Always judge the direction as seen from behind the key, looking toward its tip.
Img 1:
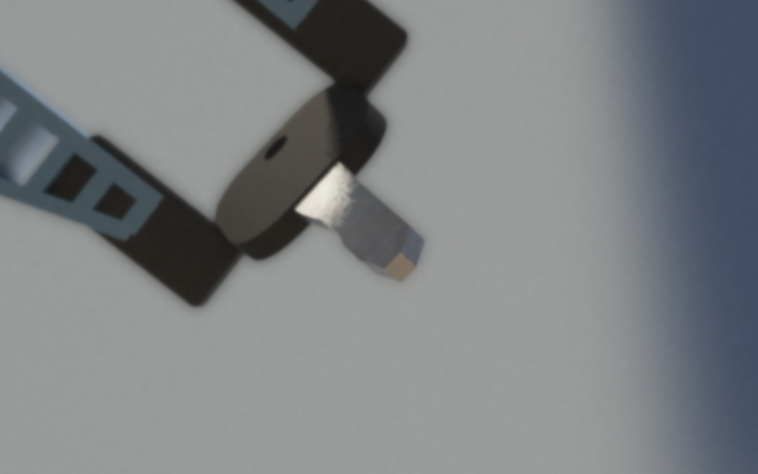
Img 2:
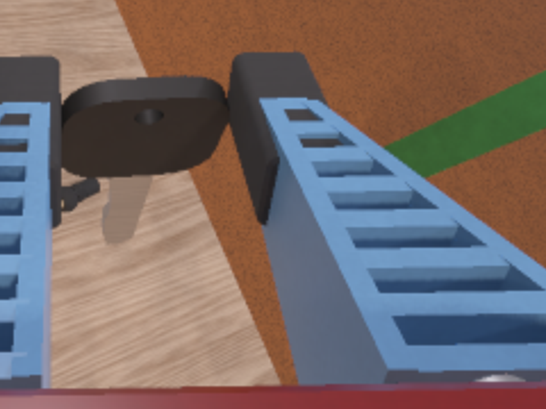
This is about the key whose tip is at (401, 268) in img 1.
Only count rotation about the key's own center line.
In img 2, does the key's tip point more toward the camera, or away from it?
away

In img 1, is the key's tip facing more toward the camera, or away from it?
toward

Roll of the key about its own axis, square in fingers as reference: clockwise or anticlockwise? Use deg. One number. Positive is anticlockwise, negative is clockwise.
4

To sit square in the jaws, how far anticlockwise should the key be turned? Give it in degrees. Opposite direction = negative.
-4
